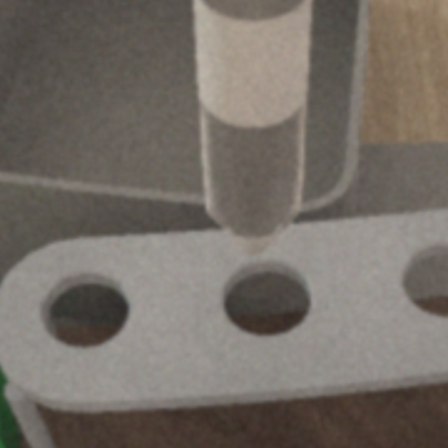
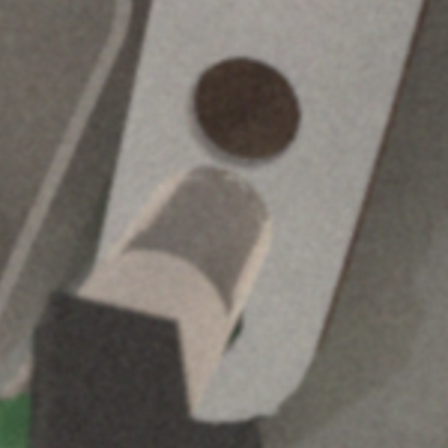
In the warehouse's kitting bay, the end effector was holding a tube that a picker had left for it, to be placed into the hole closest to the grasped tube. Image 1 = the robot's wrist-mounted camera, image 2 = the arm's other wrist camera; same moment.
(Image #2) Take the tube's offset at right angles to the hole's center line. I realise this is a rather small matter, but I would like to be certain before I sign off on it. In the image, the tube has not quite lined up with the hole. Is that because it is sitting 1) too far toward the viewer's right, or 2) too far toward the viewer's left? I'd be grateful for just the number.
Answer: 1
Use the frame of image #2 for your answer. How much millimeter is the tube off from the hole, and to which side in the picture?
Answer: 3.6 mm to the right
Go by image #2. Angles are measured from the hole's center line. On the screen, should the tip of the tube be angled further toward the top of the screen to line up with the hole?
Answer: Yes
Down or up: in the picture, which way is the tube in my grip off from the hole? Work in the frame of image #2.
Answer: down
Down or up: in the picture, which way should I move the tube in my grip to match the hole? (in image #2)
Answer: up
